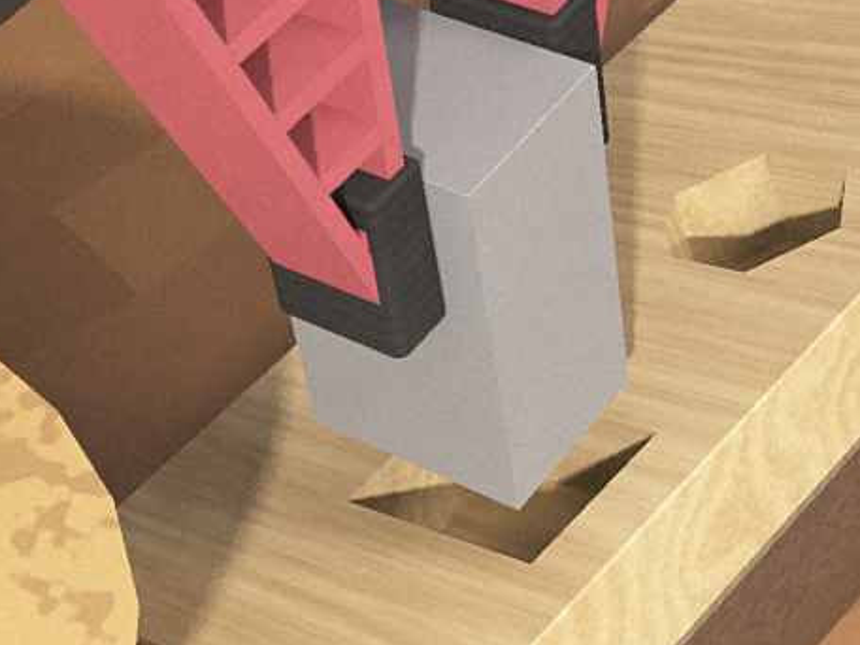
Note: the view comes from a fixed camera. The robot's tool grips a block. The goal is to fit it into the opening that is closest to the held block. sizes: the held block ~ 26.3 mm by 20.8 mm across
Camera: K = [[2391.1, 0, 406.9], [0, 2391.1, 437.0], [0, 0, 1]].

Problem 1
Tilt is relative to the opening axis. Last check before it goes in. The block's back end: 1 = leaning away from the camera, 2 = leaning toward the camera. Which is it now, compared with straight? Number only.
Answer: 2
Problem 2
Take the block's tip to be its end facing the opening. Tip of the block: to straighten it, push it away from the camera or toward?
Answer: Toward
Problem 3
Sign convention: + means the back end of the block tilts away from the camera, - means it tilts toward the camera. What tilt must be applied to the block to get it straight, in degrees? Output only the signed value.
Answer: +11.2
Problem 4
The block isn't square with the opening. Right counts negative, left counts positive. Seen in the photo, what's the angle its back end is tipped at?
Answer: -8.1°
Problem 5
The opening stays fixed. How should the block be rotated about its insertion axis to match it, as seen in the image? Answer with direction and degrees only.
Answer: clockwise 4.0 degrees
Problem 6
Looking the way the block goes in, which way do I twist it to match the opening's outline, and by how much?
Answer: Clockwise, 4.0°
